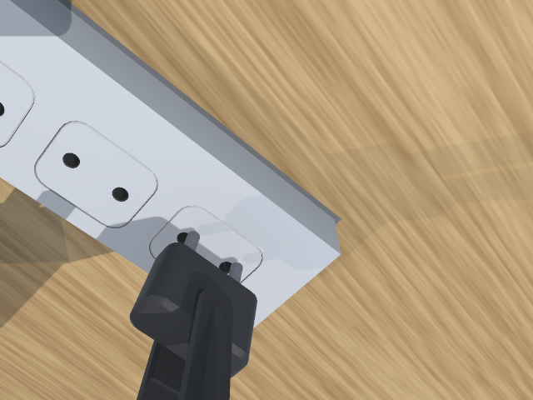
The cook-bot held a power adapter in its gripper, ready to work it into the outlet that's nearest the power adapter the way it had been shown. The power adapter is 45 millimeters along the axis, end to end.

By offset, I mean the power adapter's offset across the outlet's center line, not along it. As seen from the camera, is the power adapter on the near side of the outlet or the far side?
near

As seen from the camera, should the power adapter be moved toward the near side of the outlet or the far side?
far

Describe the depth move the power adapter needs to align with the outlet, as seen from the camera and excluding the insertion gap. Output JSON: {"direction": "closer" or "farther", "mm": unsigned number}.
{"direction": "farther", "mm": 4.0}

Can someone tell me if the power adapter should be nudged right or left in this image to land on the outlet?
It should be nudged left.

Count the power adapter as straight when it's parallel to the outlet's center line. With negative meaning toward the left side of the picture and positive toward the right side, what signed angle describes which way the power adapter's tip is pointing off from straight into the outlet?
+4°
